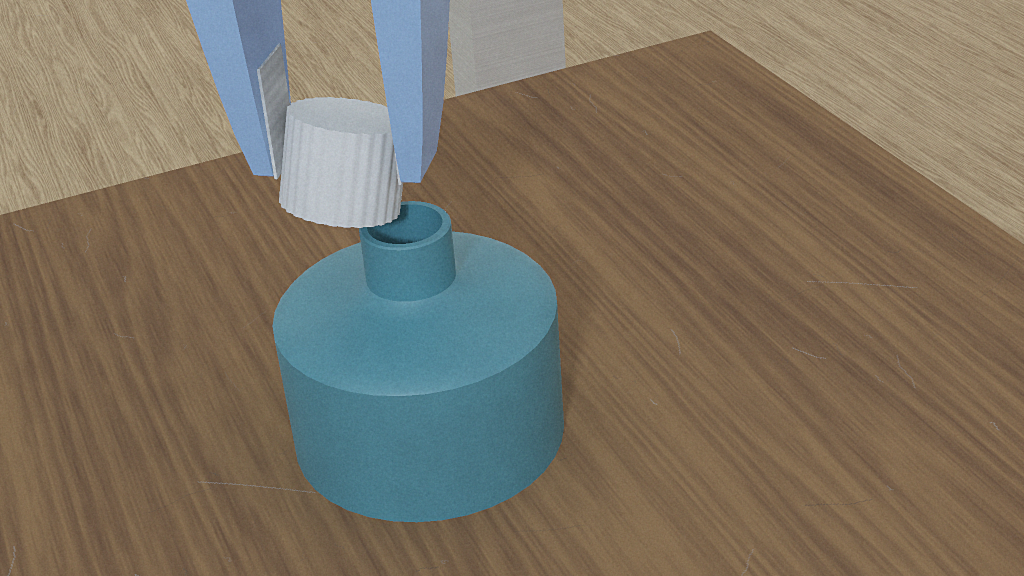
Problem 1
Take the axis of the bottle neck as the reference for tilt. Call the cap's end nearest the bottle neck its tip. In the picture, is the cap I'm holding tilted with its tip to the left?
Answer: Yes
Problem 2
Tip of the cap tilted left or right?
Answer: Left
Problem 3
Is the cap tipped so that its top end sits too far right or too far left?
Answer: right
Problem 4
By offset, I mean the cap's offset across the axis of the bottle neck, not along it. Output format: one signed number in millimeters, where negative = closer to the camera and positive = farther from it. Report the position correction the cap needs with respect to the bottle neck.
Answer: -4.6
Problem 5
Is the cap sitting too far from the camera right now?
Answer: Yes
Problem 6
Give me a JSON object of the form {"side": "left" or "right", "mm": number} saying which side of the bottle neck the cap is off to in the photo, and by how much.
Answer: {"side": "left", "mm": 13.4}
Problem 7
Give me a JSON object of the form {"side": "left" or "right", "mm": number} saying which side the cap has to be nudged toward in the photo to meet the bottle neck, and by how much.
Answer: {"side": "right", "mm": 13.4}
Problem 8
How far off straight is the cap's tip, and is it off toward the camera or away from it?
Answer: 10°, toward the camera
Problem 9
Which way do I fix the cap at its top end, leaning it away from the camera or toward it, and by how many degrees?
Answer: Toward the camera, 10°
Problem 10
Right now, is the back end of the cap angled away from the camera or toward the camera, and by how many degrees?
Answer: Away from the camera, 10 degrees
